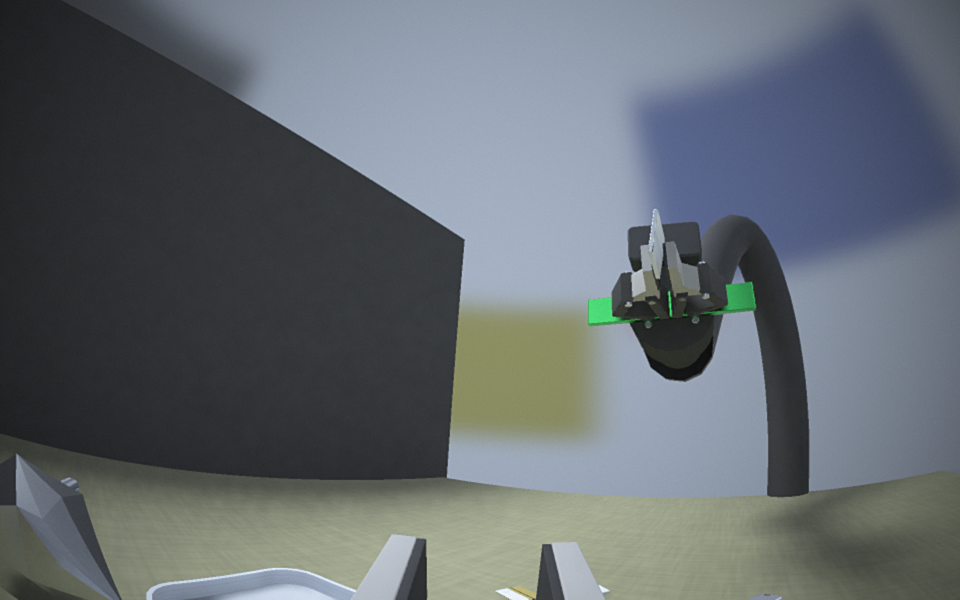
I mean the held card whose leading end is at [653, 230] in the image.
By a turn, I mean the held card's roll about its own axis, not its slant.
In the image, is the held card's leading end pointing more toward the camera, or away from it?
Toward
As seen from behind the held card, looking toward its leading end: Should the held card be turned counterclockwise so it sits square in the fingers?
No
